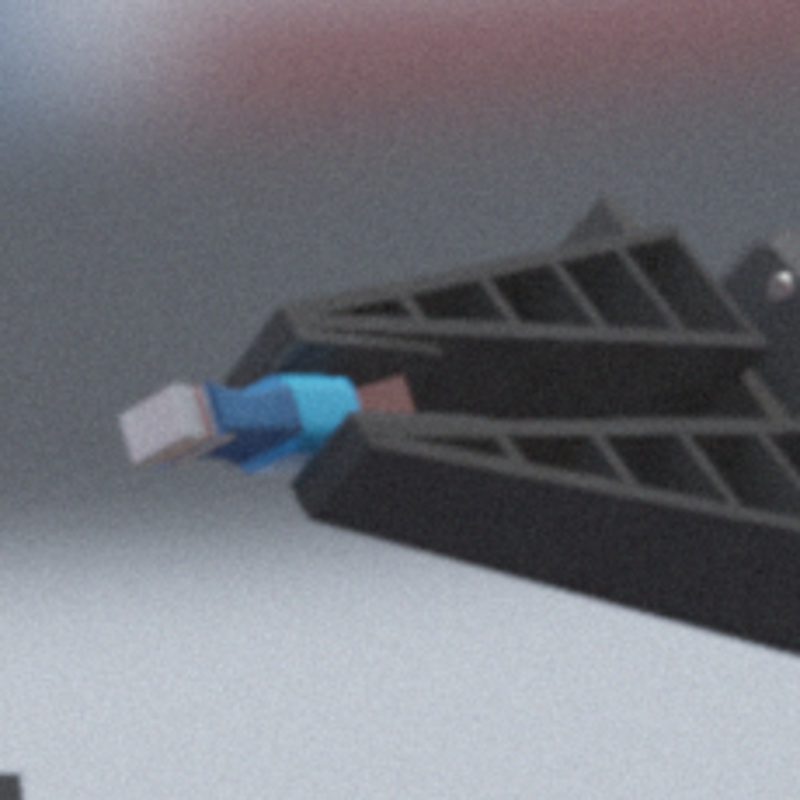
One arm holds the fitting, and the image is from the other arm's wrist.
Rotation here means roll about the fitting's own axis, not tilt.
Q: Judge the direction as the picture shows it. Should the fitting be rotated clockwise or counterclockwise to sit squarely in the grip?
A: Counterclockwise

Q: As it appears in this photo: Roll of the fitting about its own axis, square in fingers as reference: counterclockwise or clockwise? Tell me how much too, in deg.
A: Clockwise, 21.1 degrees

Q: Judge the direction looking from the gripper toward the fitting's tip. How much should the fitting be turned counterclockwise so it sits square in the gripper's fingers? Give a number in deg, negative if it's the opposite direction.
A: -21.1

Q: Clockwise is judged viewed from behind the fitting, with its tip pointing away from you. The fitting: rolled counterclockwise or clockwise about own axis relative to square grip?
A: Counterclockwise
